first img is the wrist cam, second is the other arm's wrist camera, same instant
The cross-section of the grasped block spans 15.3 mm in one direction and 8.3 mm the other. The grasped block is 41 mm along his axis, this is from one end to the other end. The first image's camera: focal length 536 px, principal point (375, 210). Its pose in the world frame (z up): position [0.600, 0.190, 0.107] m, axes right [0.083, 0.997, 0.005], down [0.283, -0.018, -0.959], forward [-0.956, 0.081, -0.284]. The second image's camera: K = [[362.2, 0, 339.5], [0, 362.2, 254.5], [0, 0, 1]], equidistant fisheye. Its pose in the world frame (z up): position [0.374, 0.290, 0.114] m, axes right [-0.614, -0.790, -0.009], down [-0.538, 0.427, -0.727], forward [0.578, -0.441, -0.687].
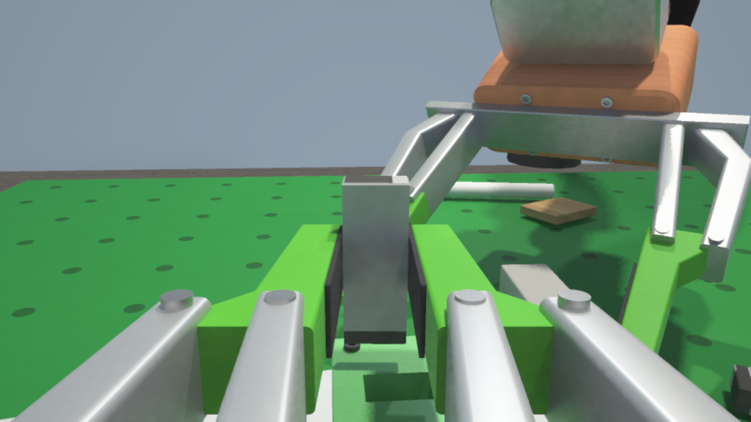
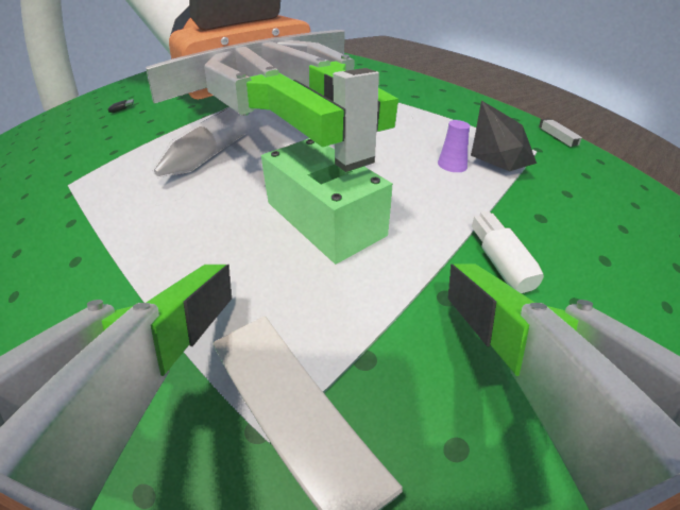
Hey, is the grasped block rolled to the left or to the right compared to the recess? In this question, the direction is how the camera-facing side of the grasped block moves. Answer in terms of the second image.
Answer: Left

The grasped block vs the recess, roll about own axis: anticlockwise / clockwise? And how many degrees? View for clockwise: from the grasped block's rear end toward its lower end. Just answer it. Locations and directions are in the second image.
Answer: Clockwise, 5°

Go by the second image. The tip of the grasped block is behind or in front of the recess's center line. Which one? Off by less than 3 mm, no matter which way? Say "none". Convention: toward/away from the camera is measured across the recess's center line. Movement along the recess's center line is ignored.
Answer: In front

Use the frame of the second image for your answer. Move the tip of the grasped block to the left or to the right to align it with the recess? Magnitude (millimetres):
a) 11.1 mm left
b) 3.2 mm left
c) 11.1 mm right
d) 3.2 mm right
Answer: a

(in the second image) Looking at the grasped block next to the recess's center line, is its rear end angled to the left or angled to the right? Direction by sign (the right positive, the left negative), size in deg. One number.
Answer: 0

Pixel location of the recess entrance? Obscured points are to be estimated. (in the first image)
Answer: (401, 386)

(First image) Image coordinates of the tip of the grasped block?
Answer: (375, 336)

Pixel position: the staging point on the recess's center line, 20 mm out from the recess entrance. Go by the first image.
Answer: (403, 310)

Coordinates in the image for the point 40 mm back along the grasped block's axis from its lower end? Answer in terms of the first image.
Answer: (375, 183)

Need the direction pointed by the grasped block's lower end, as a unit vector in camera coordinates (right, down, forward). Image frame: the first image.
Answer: [-0.01, 0.96, 0.28]

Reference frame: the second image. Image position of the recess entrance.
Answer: (330, 173)

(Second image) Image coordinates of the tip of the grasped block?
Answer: (355, 164)

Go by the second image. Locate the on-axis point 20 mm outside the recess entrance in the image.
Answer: (328, 133)

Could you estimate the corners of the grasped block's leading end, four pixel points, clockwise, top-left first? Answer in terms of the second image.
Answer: (336, 165), (363, 156), (373, 163), (345, 172)

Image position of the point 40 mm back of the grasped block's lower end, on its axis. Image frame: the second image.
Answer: (356, 74)

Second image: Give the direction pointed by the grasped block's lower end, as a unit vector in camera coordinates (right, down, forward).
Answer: [0.01, 0.73, 0.69]

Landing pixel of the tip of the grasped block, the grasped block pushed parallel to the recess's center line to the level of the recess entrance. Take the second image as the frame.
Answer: (354, 178)

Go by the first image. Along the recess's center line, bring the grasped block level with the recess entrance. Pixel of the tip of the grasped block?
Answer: (374, 362)

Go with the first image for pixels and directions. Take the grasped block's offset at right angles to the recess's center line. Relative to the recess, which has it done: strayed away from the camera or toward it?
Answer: away

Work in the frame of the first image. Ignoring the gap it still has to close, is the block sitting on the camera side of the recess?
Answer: No
